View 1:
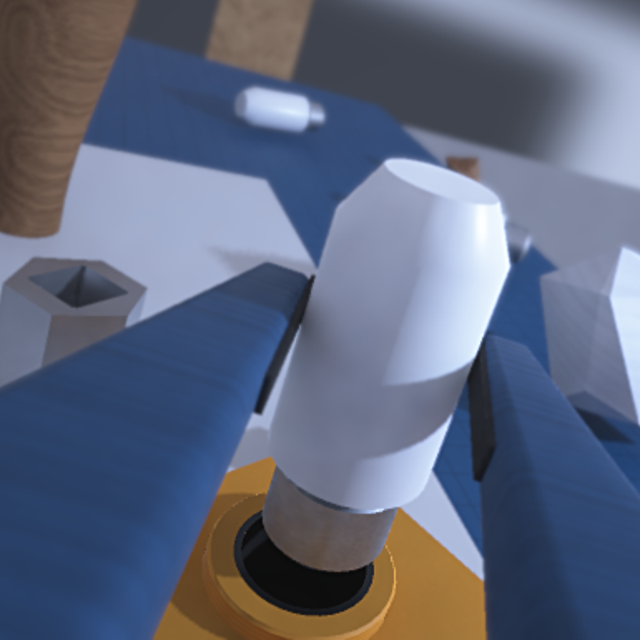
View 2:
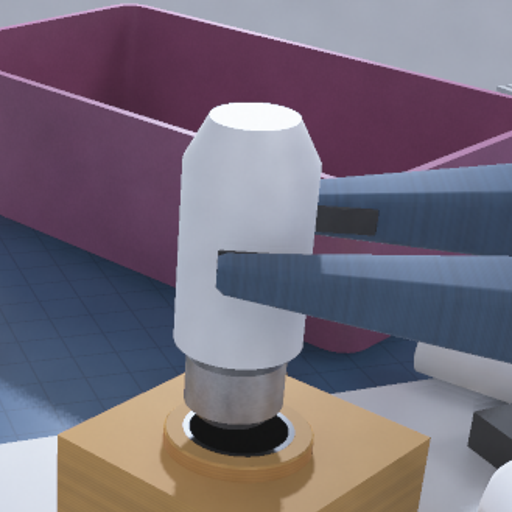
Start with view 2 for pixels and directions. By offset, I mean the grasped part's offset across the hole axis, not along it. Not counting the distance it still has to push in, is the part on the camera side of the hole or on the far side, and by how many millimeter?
On the far side, 1 mm.
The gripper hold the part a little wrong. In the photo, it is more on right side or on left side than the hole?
Left side
